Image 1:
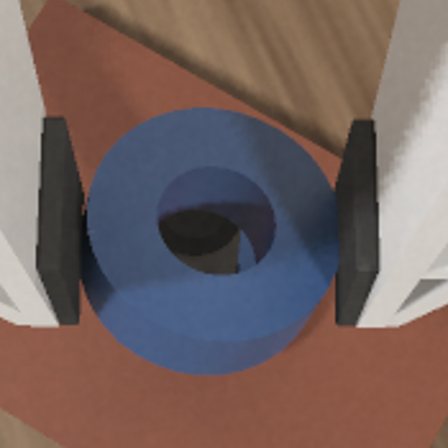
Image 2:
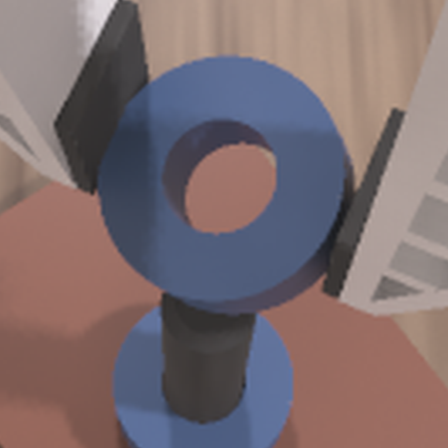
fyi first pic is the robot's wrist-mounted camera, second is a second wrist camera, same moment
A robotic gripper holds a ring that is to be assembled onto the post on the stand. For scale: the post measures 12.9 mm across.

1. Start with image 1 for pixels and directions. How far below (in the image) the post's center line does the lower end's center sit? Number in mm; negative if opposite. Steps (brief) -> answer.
Lower end at [200, 260], post at [195, 204]
Gap along the axis ≈ 13.0 mm
Pushed straight on, it lands at [200, 280]
Its miss has a component of 75.8 px toward the bottom of the picture
Scale that way ≈ 7.45 px/mm
Offset = 75.8 / 7.45 = 10.2 mm
=> 10.2

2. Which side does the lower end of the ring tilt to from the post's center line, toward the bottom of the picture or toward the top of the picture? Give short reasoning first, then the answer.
Lower end at [200, 260]
10 mm back along its center line: [215, 224]
If it were straight, that would be at [199, 242]
The difference has a component of 19.5 px toward the top of the picture
At about 8.56 px/mm, that's 19.5 / 8.56 = 2.3 mm
Its tail end leans asin(2.3 / 10) = 13° that way, so its lower end points toward the bottom of the picture
=> down

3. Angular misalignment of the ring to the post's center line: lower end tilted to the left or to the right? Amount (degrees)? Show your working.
Lower end at [200, 260]
10 mm back along its center line: [215, 224]
If it were straight, that would be at [199, 242]
The difference has a component of 15.5 px to the right
At about 8.78 px/mm, that's 15.5 / 8.78 = 1.8 mm
Its tail end leans asin(1.8 / 10) = 10° that way, so its lower end points to the left
=> 10° left
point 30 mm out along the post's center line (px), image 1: [192, 139]
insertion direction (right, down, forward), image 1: [-0.01, 0.21, 0.98]
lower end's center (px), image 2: [239, 196]
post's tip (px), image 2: [209, 301]
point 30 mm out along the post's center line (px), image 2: [215, 221]
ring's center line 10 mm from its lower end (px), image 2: [221, 177]
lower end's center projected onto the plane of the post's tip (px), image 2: [234, 232]
